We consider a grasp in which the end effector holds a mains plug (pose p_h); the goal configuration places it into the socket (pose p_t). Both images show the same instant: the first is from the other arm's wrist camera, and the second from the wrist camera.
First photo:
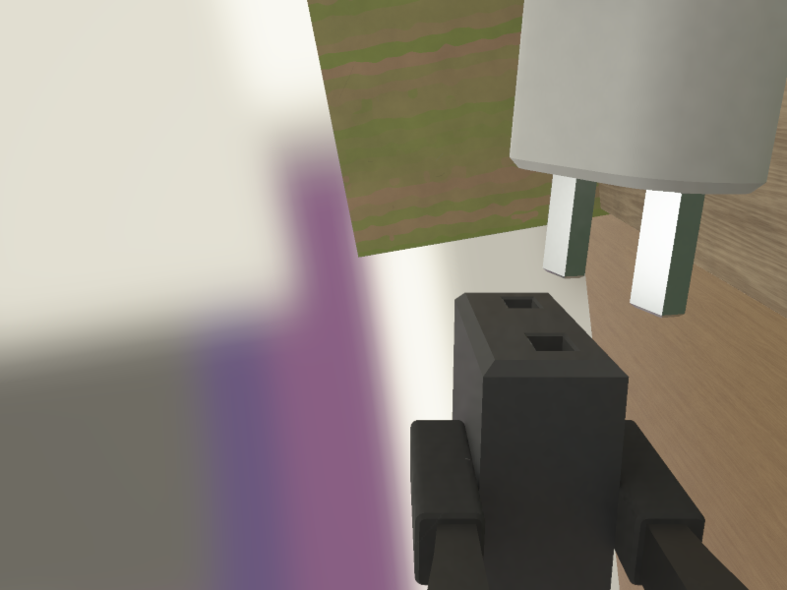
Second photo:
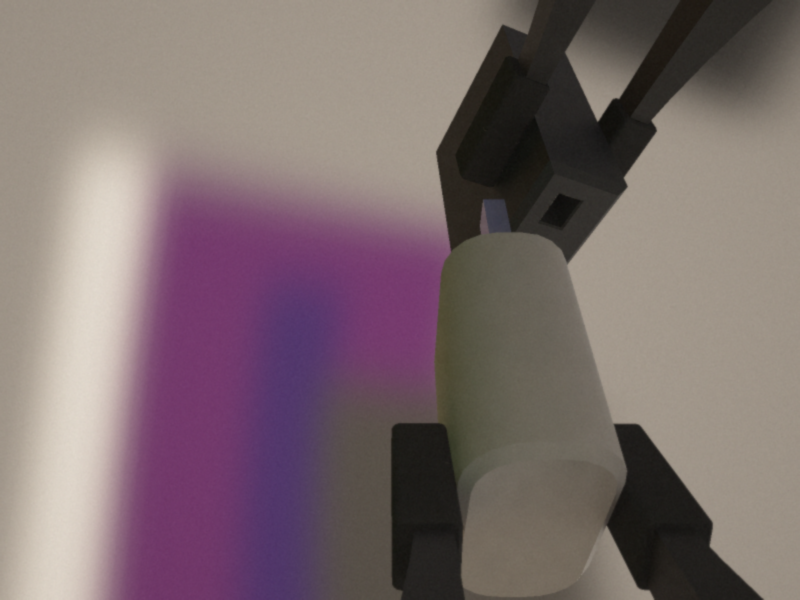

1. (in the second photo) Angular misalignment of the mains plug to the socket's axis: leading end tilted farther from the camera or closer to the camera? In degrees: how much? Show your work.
Leading end at (485, 255)
50 mm back along its center line: (519, 466)
If it were straight, that would be at (530, 474)
The difference has a component of 9.0 px closer to the camera
At about 3.4 px/mm, that's 9.0 / 3.4 = 2.6 mm
Its back end leans asin(2.6 / 50) = 3° that way, so its leading end points farther from the camera
Final answer: 3° farther

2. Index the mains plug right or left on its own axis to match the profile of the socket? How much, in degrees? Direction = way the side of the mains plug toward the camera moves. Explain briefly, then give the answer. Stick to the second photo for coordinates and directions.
Across its leading end, its midline runs from (476, 255) to (495, 255)
Matched to the socket, that would run from (477, 252) to (494, 258)
So it's rolled about 21° left
Final answer: 21° right

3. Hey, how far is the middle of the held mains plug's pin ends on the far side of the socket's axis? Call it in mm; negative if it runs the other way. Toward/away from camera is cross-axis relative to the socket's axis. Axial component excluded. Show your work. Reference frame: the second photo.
The second photo: leading end at (485, 255), socket at (532, 250)
The first photo: leading end at (605, 291), socket at (534, 319)
Let g be the gap along the axis, d the offset away from the second photo's camera, and s the offset to the right in the second photo
s ≈ -9.5 mm
In the second photo it looks -1.6 mm out along the axis: 0.69 g + 0.73 d + 0.03 s = -1.6
In the first photo it looks 5.0 mm out along the axis: 0.96 g + 0.17 d - 0.21 s = 5.0
Solving: g = 4.1 mm, d = -5.7 mm
Final answer: -5.7

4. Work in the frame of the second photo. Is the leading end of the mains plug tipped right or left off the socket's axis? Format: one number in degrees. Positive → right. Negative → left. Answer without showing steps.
1
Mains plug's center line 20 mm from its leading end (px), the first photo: (623, 158)
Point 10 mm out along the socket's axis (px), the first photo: (537, 255)
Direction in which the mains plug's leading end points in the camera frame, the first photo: [-0.05, 0.96, 0.26]
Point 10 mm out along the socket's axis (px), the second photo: (541, 283)
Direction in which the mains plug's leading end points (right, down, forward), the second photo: [-0.01, -0.68, 0.73]
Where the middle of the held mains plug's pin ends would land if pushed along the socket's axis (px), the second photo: (483, 242)
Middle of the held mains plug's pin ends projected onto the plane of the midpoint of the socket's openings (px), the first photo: (603, 317)

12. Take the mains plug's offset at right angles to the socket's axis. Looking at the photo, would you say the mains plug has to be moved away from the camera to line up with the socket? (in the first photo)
No

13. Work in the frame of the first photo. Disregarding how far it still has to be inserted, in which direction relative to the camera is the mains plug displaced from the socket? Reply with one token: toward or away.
away
